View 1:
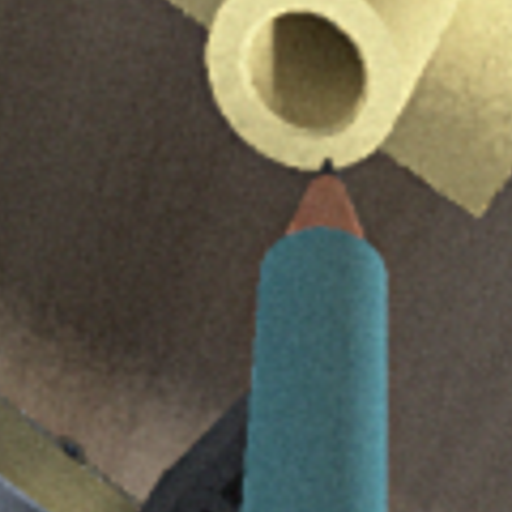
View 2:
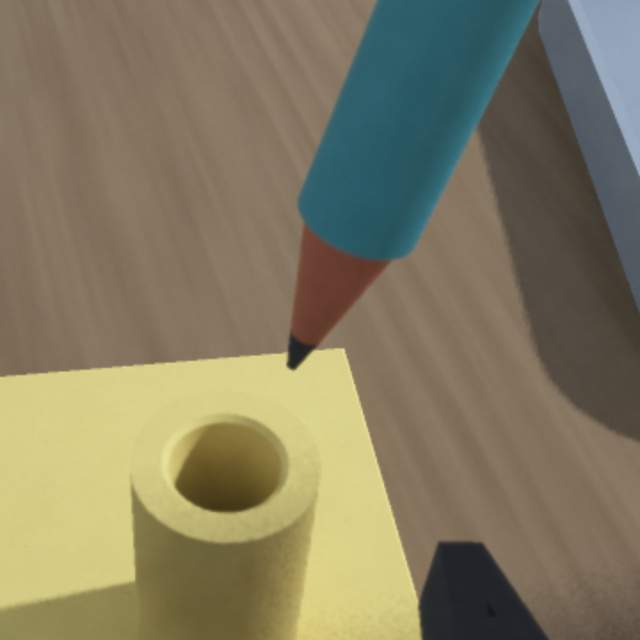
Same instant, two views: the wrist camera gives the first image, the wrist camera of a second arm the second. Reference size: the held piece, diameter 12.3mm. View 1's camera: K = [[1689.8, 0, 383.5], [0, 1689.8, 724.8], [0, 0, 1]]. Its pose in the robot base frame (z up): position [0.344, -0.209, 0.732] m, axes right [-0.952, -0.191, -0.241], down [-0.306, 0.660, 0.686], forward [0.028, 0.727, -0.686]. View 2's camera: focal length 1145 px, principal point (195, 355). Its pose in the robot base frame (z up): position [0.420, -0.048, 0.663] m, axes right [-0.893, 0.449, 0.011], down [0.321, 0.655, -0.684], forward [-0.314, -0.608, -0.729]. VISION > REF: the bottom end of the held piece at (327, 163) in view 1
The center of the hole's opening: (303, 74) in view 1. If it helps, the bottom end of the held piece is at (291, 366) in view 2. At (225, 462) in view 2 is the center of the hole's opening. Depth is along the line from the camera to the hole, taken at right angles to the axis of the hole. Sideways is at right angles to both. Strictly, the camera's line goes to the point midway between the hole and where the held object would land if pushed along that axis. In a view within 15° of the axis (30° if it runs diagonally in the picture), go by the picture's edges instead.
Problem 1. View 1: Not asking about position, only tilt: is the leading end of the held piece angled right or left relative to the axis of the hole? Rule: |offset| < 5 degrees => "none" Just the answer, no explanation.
Left
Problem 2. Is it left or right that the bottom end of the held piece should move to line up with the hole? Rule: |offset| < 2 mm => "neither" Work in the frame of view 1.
Left
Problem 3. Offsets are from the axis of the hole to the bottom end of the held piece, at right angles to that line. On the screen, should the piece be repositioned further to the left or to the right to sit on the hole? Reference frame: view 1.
It should be repositioned further to the left.
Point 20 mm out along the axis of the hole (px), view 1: (250, 157)
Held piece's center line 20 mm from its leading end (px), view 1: (323, 279)
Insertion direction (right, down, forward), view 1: [0.24, -0.69, 0.69]
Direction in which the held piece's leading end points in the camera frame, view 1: [0.00, -0.77, 0.63]
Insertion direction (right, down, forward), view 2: [-0.01, 0.68, 0.73]
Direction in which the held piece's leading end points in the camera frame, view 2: [-0.26, 0.71, 0.66]
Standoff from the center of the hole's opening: 14.4 mm
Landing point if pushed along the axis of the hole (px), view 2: (282, 449)
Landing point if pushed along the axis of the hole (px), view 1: (362, 103)
